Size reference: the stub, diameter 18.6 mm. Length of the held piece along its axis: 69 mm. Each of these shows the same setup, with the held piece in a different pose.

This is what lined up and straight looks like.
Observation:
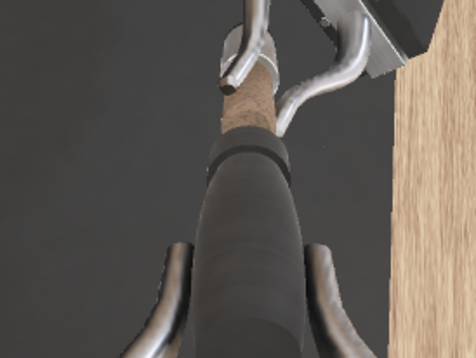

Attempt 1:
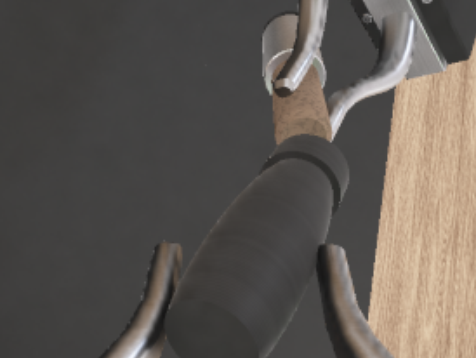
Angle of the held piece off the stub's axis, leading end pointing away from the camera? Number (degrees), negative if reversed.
10

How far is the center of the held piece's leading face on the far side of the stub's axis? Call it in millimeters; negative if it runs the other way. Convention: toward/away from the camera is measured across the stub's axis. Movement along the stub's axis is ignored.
0.0

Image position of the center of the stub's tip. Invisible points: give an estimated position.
[303, 137]

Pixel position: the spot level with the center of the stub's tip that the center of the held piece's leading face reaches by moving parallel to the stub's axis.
[304, 137]

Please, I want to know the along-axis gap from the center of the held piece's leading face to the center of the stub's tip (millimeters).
18.4 mm

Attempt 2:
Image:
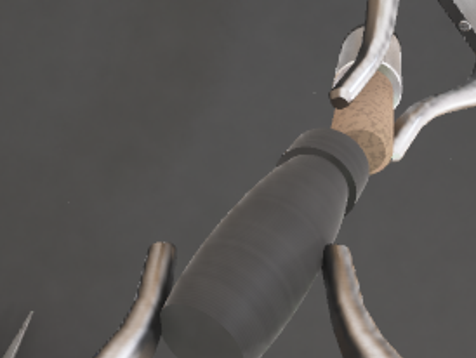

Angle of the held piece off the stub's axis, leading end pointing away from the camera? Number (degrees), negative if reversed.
-2

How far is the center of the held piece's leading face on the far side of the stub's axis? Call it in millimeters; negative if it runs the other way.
3.0

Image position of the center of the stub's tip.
[359, 152]

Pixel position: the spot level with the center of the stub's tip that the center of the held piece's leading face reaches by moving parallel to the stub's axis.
[330, 156]

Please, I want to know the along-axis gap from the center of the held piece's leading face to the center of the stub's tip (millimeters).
4.4 mm

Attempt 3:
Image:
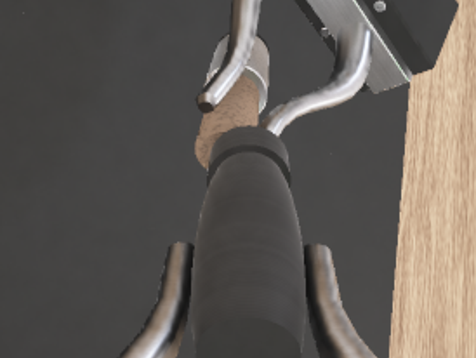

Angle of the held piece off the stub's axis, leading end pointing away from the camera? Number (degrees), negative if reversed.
1

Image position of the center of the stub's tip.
[224, 153]

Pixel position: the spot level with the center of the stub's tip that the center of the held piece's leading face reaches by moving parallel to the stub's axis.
[249, 155]

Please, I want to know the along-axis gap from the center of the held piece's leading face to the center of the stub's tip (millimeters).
3.0 mm

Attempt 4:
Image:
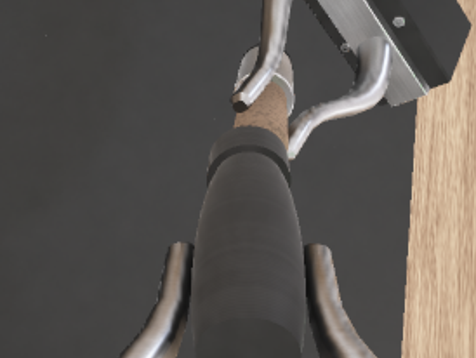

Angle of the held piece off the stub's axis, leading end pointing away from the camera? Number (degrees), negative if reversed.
-3

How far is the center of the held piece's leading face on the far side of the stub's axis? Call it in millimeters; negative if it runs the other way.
-1.3

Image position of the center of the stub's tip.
[259, 148]

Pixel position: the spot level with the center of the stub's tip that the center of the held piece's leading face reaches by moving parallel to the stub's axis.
[250, 144]

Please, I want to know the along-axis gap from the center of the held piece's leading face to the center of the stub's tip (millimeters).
11.5 mm

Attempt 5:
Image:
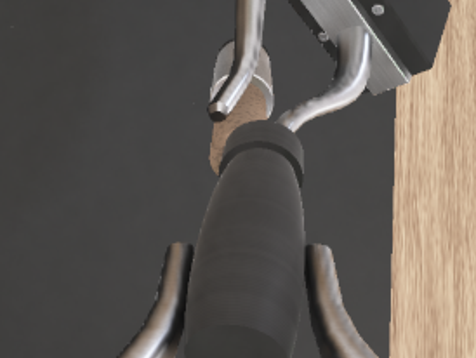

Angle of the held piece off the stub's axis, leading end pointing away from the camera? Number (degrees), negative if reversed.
-3

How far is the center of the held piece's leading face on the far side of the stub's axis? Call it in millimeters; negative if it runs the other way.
-4.5

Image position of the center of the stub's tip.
[239, 161]

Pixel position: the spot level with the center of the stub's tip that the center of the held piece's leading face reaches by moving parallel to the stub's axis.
[263, 148]

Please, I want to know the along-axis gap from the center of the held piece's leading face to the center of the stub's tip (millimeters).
3.4 mm

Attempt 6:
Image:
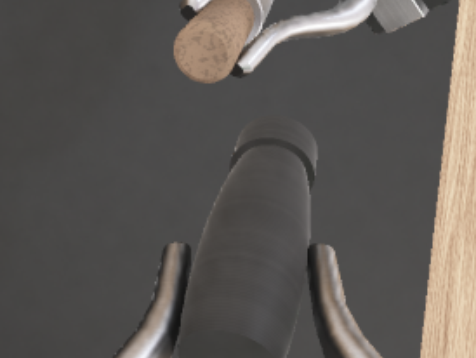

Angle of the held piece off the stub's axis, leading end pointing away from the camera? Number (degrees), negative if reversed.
-6

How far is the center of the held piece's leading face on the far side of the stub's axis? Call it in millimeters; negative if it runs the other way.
15.6

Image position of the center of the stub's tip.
[203, 55]

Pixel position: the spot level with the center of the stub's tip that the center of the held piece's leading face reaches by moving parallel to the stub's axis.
[279, 137]

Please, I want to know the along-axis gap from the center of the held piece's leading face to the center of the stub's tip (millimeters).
7.7 mm

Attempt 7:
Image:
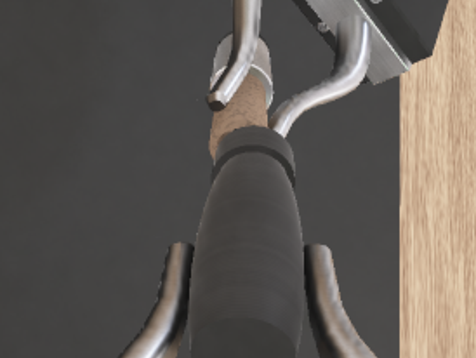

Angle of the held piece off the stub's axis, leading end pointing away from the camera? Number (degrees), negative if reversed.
0

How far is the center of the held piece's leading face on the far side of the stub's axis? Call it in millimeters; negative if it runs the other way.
0.4

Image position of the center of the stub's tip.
[239, 149]

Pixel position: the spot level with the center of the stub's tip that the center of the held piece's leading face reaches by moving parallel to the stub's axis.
[254, 151]

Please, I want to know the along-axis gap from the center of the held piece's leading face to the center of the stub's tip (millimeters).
5.5 mm
